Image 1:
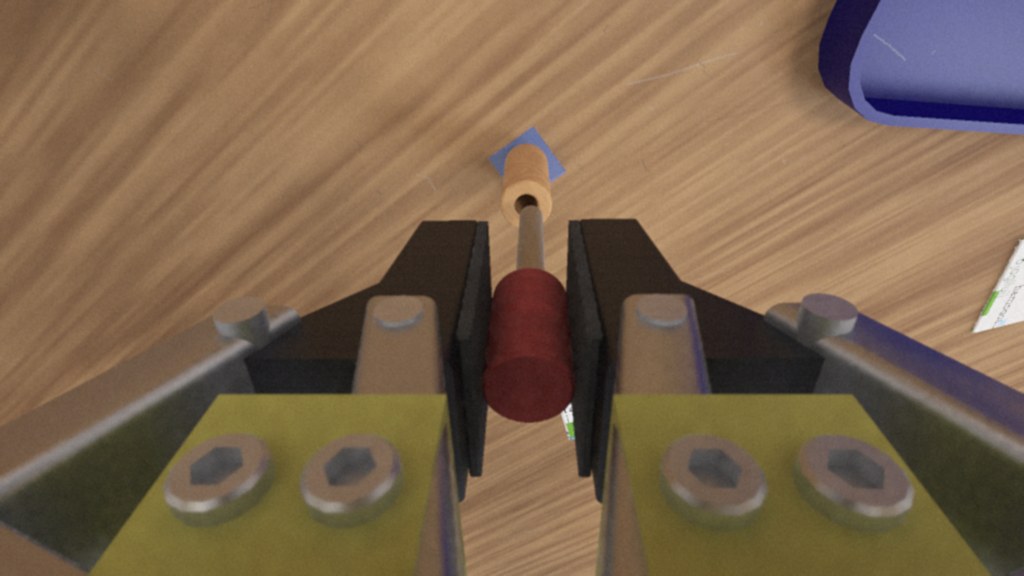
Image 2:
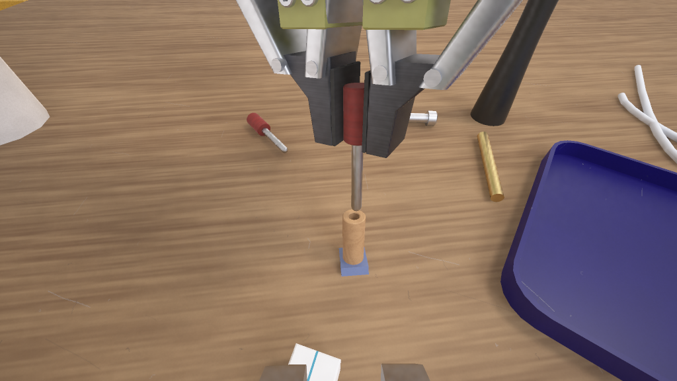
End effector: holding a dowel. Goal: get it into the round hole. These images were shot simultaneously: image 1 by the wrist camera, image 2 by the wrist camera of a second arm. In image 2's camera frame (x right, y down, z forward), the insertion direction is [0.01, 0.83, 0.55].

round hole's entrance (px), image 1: (526, 206)
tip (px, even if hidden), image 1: (531, 213)
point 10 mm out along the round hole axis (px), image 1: (526, 225)
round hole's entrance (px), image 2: (354, 215)
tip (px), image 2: (356, 210)
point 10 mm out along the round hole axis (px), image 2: (354, 198)
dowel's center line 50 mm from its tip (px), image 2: (358, 99)
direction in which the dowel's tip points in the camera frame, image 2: [0.02, 0.85, 0.53]
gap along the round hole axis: 3.8 mm
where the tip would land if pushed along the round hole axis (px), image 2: (356, 216)
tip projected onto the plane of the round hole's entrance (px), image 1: (531, 206)
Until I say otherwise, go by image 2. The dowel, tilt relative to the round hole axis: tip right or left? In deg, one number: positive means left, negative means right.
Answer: 0
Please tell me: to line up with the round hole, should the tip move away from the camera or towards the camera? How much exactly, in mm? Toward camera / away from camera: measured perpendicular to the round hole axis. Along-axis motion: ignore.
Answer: away, 0.5 mm
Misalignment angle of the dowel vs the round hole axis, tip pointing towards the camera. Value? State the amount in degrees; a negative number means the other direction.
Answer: 1
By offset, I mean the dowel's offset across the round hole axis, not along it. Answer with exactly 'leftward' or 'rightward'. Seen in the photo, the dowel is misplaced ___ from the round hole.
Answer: rightward
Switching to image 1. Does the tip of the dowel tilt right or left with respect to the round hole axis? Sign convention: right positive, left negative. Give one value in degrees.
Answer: 1
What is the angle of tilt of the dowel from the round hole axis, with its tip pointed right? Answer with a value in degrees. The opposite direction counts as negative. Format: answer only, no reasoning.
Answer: 1
